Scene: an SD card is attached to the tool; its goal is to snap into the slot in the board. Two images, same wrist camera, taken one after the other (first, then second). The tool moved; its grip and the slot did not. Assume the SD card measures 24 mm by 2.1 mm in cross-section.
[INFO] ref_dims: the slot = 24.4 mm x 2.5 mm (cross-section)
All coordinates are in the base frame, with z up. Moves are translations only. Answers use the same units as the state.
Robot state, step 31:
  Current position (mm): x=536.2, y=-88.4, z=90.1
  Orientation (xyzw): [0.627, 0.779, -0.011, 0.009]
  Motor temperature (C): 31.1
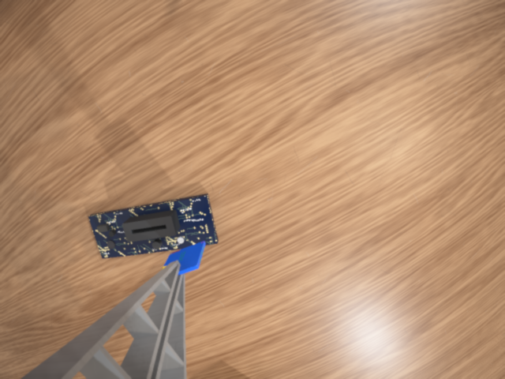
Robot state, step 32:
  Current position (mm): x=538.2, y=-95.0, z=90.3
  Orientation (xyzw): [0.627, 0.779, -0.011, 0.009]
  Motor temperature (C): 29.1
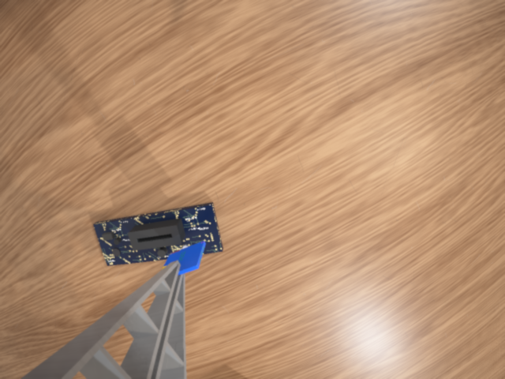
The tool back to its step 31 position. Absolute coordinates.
x=536.2, y=-88.4, z=90.1
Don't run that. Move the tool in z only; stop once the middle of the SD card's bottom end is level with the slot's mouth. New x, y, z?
x=538.2, y=-95.0, z=84.0
